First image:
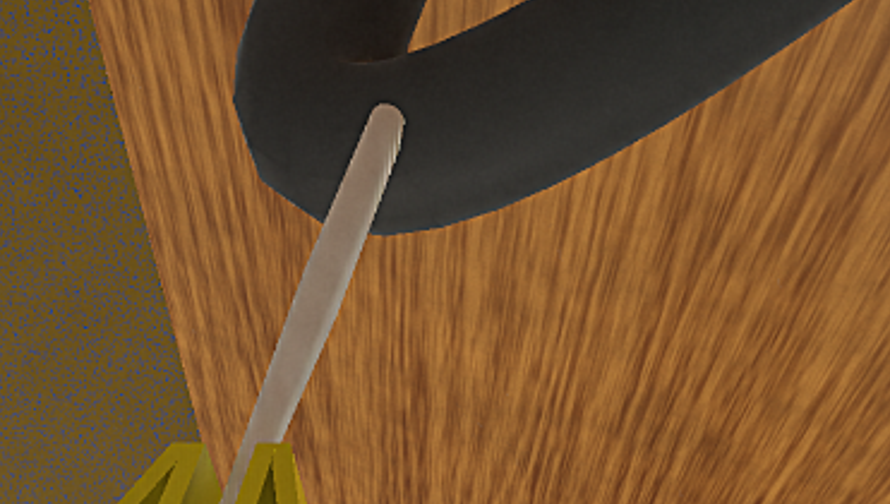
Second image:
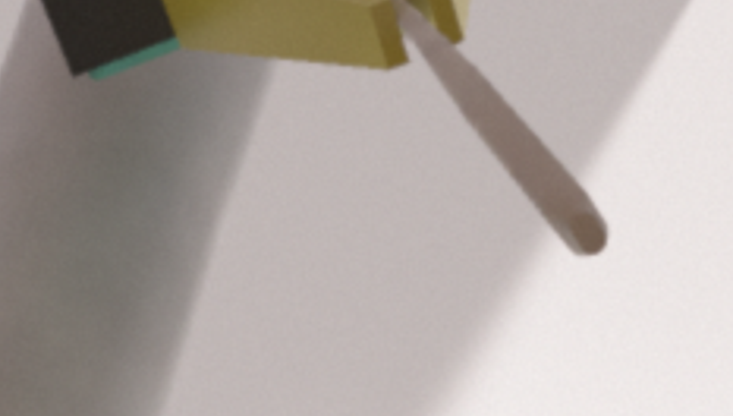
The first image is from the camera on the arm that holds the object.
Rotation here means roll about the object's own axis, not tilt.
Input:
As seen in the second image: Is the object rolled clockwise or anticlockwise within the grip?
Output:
Anticlockwise
